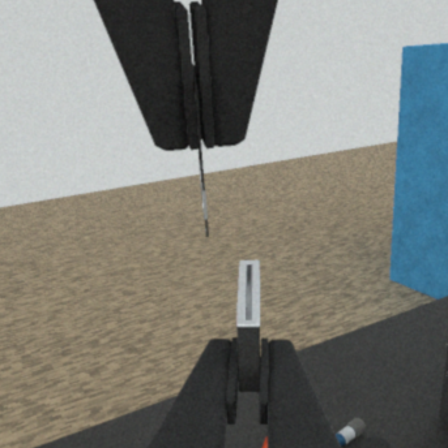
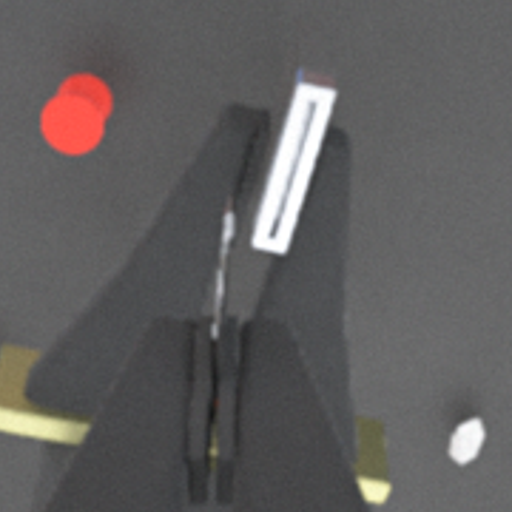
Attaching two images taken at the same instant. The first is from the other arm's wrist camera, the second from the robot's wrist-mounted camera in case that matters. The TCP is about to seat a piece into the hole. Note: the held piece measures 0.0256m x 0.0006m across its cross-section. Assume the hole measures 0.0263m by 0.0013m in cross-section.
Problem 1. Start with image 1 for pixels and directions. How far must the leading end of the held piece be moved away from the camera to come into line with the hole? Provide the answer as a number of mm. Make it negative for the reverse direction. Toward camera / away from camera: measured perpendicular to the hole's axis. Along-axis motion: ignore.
3

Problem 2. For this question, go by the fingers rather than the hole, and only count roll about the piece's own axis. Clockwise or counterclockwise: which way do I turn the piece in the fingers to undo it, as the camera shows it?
counterclockwise

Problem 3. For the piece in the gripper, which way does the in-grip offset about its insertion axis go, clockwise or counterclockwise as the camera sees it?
clockwise

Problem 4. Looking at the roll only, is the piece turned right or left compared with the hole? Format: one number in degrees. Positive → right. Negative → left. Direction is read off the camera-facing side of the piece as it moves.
7.4

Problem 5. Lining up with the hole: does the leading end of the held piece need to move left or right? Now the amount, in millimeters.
10 mm right

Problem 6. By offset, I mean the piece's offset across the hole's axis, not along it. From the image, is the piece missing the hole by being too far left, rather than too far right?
Yes

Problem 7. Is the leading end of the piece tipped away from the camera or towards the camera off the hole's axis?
Towards
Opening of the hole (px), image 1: [248, 289]
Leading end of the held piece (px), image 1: [204, 212]
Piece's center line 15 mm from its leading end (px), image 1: [199, 145]
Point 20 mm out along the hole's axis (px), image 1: [247, 220]
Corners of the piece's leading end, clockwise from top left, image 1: [201, 192], [203, 192], [208, 235], [205, 236]
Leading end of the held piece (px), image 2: [221, 274]
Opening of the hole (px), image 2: [291, 174]
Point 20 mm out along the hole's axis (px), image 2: [293, 249]
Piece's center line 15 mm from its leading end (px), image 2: [218, 339]
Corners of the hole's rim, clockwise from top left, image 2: [309, 101], [318, 102], [275, 240], [268, 239]
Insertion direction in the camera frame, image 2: [0.03, -0.64, 0.77]
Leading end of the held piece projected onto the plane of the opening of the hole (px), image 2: [227, 182]
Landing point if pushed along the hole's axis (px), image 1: [211, 298]

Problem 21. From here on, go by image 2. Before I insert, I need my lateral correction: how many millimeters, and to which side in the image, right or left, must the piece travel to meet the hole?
10 mm, right

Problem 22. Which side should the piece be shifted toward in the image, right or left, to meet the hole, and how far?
Right, 10 mm
